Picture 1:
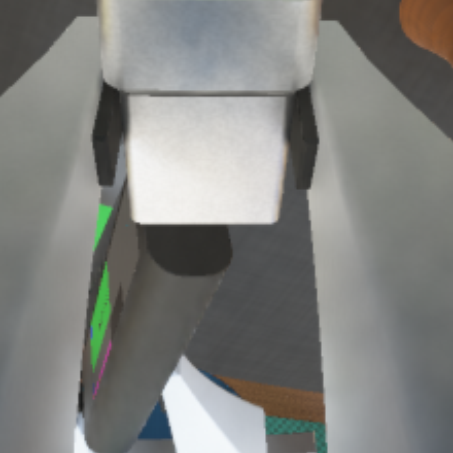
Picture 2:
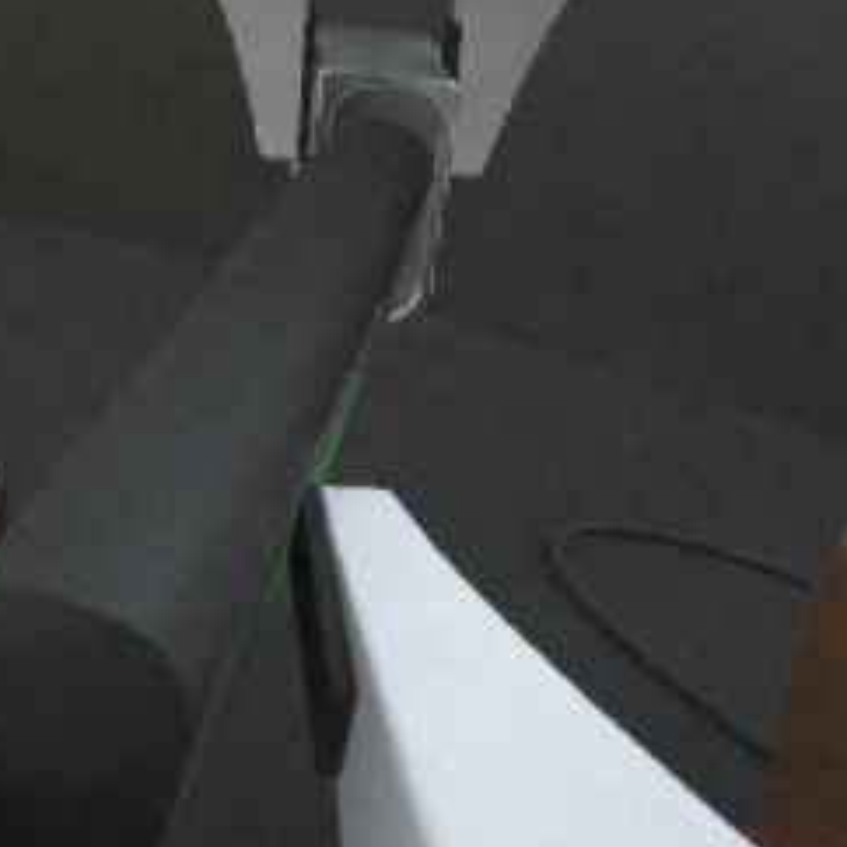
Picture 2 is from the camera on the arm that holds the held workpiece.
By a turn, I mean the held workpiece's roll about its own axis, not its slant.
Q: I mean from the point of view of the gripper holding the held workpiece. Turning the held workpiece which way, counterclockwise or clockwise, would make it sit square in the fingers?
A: Counterclockwise
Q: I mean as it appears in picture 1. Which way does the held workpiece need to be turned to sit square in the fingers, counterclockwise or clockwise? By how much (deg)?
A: Clockwise, 8°
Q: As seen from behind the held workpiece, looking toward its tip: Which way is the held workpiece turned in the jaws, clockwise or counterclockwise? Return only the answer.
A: Clockwise
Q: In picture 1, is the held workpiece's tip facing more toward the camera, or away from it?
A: Toward
